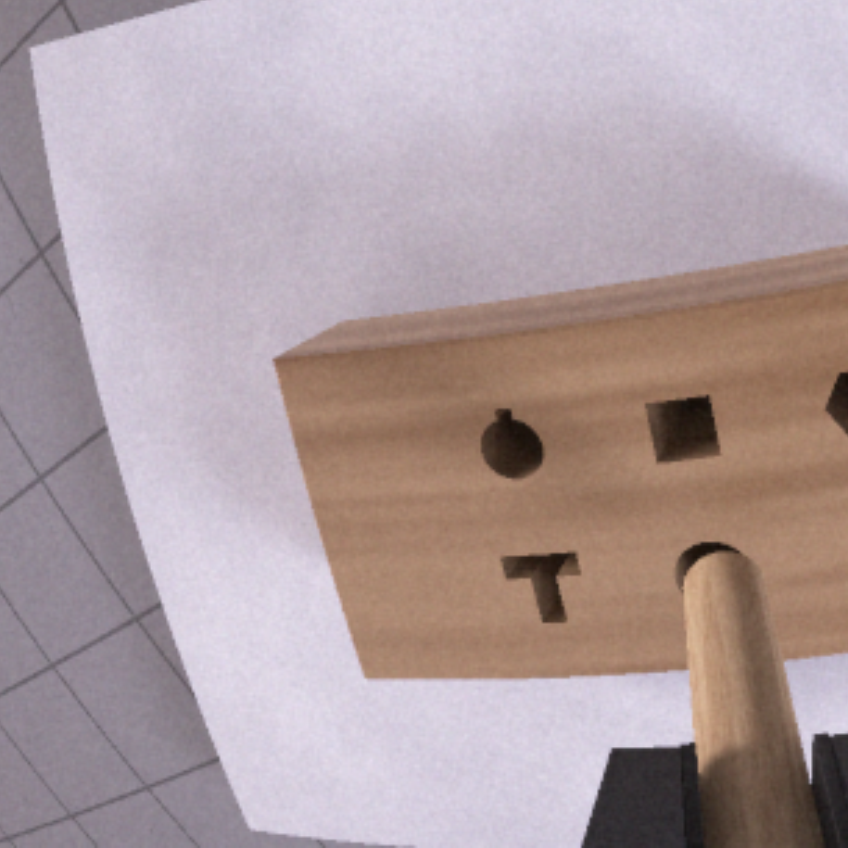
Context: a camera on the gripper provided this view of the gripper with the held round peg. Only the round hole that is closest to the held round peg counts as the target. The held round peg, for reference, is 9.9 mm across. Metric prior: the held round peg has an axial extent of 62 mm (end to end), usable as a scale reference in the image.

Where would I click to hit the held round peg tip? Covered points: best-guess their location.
(723, 582)
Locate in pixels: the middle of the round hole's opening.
(712, 575)
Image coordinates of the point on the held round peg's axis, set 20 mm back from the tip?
(736, 668)
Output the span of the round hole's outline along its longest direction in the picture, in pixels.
78 px
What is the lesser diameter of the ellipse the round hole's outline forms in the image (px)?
65 px
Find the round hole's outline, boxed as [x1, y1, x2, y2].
[674, 541, 751, 607]
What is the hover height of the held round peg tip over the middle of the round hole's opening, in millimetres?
10 mm
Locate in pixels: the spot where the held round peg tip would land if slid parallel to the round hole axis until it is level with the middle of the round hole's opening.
(732, 547)
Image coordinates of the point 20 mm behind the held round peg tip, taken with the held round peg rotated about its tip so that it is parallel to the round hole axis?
(702, 668)
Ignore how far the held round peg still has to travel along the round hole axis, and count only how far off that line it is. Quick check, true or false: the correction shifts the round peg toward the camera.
False
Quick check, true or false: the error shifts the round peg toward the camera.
True
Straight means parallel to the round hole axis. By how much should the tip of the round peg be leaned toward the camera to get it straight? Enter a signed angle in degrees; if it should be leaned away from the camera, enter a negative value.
2°
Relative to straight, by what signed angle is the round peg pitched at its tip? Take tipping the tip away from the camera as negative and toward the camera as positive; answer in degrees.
-2°
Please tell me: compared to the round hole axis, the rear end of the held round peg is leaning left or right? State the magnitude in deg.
right, 10°
